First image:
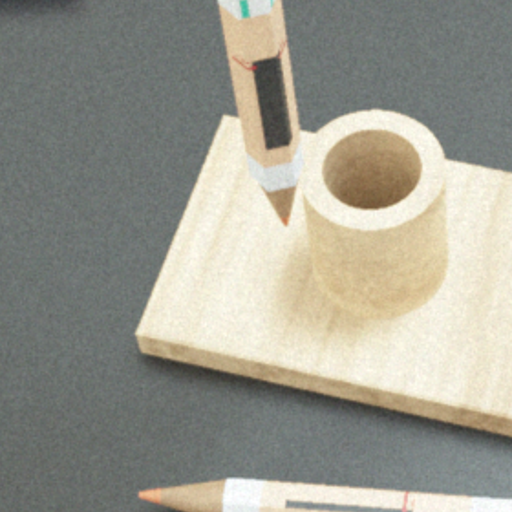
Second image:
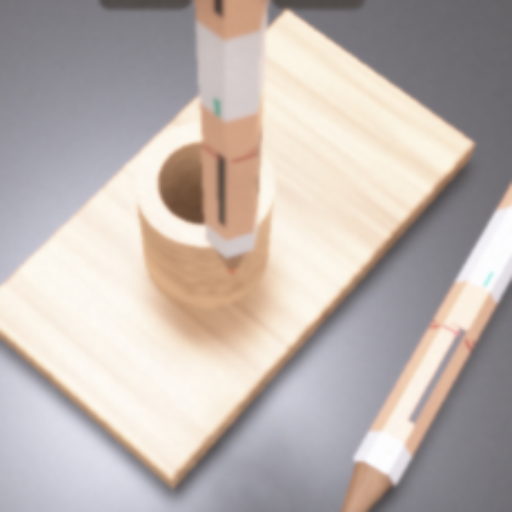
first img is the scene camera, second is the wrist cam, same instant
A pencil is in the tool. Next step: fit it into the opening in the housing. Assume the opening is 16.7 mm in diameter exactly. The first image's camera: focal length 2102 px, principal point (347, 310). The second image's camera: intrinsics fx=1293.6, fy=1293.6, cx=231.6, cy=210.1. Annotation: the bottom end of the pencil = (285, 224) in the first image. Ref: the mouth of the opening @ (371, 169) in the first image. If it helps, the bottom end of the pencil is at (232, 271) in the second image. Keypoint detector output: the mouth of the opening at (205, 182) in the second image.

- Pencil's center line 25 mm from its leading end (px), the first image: (270, 130)
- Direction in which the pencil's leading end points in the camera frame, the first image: [0.07, 0.54, 0.84]
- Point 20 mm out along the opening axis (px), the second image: (204, 123)
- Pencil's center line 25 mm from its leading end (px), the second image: (232, 203)
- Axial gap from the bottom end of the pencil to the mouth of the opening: 1.4 mm
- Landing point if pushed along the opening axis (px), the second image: (231, 275)
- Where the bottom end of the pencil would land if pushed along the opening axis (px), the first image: (286, 229)
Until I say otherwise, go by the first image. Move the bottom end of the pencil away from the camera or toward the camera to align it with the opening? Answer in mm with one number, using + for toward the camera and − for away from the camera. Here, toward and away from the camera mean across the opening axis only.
-9.9
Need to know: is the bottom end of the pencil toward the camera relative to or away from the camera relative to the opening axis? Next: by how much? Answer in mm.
Toward, 9.9 mm
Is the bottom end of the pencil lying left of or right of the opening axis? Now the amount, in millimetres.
Left, 15.1 mm
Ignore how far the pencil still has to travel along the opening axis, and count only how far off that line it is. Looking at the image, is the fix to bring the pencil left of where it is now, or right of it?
The fix is to bring it right.
